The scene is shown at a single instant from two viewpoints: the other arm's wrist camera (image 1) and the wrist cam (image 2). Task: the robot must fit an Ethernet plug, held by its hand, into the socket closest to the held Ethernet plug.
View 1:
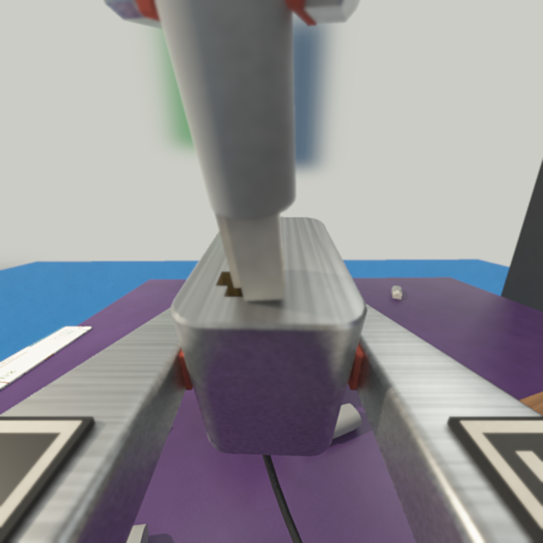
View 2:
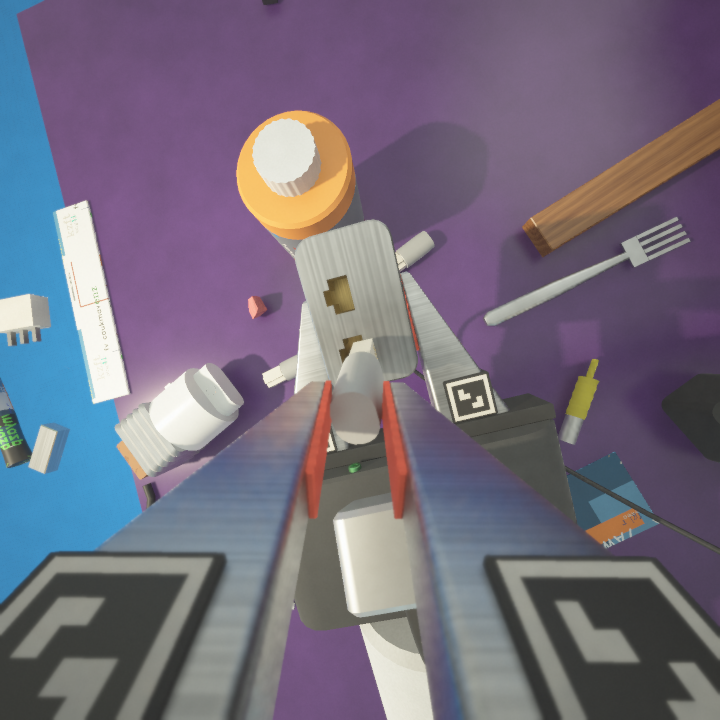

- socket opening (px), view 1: (247,278)
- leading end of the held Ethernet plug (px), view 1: (265,278)
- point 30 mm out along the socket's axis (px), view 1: (234,75)
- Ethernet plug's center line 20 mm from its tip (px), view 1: (249,159)
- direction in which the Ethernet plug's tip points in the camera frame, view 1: [0.09, 0.77, 0.63]
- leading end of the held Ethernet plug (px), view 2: (367,355)
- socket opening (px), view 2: (356,353)
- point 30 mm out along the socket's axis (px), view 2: (348,376)
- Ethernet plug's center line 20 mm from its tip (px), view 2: (362,381)
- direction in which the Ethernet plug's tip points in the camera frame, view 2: [0.10, -0.38, 0.92]
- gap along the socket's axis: 0.12 cm
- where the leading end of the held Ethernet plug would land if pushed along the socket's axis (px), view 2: (367,355)
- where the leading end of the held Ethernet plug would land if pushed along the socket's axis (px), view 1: (266,283)
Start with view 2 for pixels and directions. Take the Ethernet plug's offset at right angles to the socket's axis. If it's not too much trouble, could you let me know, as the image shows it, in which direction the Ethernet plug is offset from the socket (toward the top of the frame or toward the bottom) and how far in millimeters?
Toward the bottom of the frame, 0.6 mm
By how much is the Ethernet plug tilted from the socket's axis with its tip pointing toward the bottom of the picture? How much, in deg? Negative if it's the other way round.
-9
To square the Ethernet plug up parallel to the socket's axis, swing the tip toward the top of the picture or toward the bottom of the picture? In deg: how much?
9° down
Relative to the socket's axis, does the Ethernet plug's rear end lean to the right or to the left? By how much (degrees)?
2° left
